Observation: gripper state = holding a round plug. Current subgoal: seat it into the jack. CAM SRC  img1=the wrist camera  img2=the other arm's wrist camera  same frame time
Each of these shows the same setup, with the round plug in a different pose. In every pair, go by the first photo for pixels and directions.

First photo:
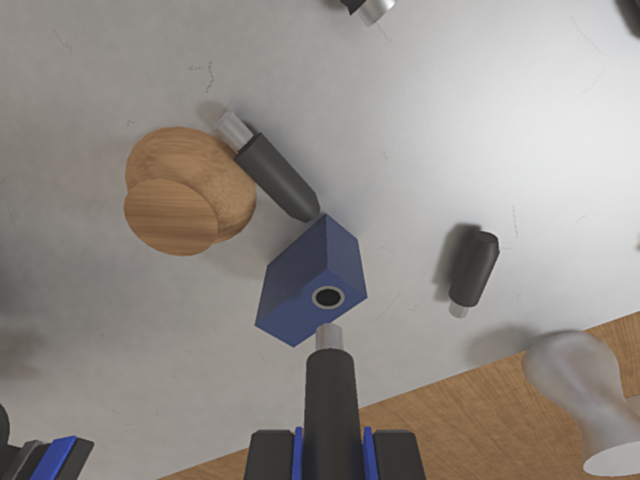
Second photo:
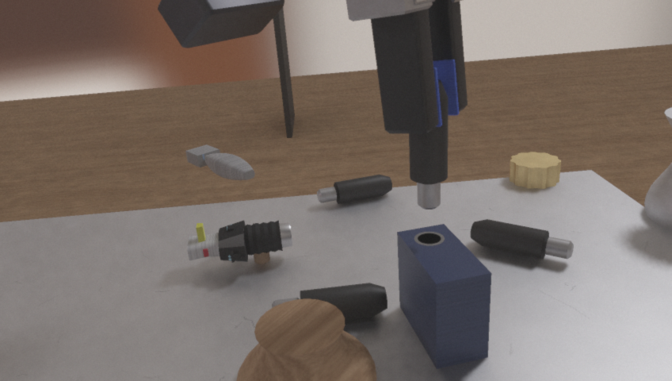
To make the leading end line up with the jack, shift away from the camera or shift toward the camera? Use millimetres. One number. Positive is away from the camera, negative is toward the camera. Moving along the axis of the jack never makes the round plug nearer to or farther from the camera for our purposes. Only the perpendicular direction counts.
0.0

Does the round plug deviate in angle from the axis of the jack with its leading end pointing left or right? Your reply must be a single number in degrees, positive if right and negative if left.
0

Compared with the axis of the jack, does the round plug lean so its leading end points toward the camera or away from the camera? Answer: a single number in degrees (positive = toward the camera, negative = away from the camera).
0
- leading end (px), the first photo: (329, 329)
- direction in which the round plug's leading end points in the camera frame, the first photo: [0.00, -0.58, 0.81]

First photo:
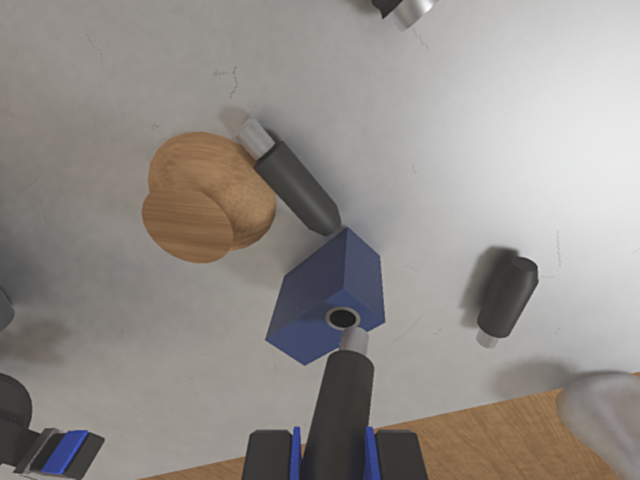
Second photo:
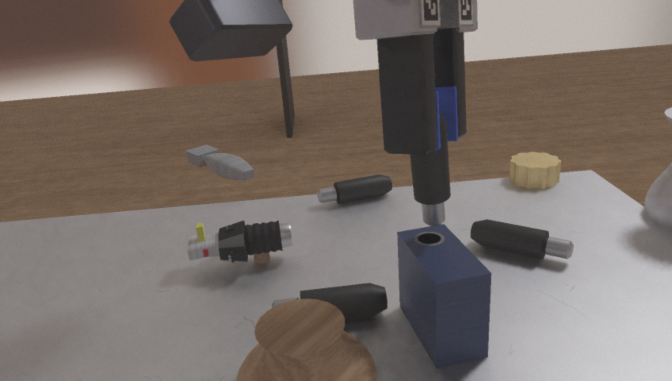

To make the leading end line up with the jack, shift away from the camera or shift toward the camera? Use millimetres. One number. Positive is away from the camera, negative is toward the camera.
-0.3

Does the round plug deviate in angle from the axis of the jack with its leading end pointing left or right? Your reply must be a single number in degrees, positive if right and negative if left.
7

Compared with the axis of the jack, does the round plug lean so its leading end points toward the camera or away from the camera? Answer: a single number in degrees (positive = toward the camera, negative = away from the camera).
-1
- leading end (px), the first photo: (356, 332)
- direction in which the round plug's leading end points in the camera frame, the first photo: [0.23, -0.55, 0.80]

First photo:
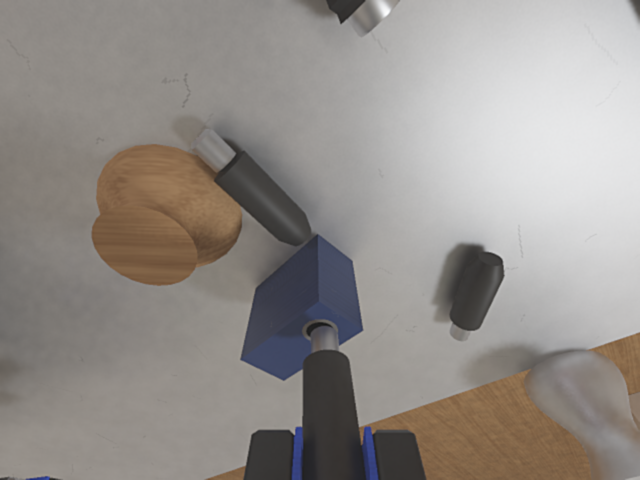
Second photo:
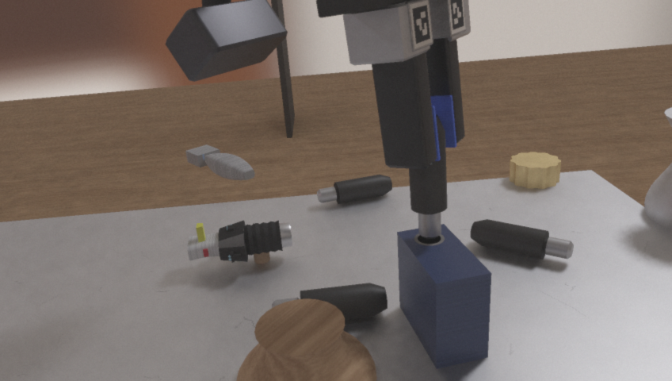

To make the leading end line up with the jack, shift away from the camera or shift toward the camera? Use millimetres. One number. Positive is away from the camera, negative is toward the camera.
0.2

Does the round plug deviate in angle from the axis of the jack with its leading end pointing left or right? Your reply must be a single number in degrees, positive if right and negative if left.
-2

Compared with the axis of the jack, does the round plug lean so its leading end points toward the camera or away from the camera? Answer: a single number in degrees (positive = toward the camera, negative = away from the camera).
-3
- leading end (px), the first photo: (323, 332)
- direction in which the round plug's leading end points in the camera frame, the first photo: [-0.04, -0.54, 0.84]
